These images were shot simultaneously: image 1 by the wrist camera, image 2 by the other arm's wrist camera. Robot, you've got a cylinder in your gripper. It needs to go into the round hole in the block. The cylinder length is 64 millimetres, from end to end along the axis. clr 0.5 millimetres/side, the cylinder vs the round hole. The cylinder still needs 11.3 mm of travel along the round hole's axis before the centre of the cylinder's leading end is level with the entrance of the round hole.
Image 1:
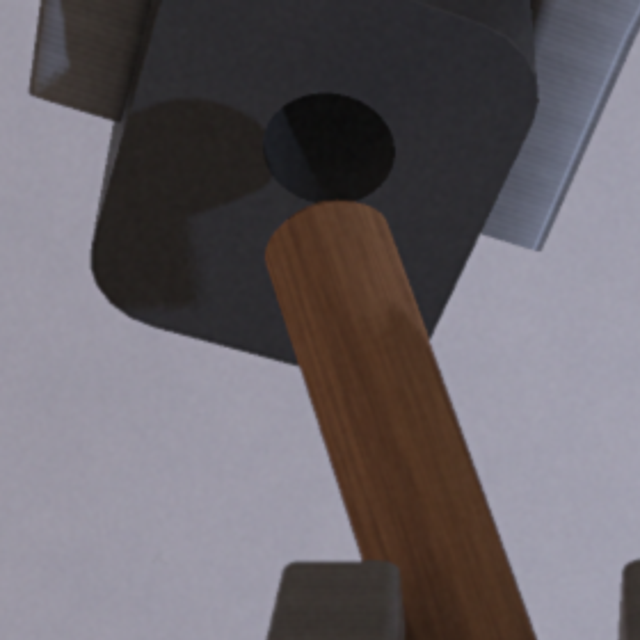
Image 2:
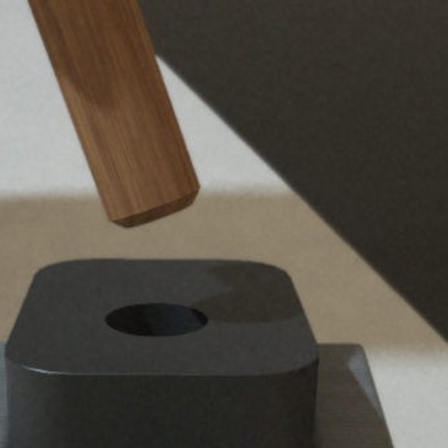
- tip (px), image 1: (323, 232)
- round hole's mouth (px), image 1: (329, 150)
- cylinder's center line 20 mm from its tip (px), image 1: (392, 436)
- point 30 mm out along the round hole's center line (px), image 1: (319, 389)
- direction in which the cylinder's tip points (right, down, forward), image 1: [-0.31, -0.86, 0.40]
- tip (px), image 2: (158, 216)
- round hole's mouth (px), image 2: (156, 319)
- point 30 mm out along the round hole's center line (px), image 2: (157, 27)
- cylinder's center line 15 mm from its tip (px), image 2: (108, 74)
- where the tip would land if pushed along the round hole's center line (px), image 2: (158, 319)
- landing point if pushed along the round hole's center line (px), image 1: (326, 149)
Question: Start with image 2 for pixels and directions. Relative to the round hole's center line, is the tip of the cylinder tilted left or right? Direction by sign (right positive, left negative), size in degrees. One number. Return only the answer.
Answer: +20.0
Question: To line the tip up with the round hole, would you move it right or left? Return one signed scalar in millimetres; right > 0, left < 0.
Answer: 0
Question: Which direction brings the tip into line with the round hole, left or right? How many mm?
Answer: 0 mm
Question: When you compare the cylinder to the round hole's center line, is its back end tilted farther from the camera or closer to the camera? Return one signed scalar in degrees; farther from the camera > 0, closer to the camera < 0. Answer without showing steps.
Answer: +8.3
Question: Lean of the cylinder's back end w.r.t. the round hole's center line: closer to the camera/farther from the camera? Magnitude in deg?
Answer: 8.3° farther
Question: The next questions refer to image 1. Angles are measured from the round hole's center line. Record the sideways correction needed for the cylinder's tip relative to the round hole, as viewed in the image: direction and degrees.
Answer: Right, 17.1°
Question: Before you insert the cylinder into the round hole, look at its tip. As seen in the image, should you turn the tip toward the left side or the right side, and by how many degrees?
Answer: The right side, 17.1 degrees
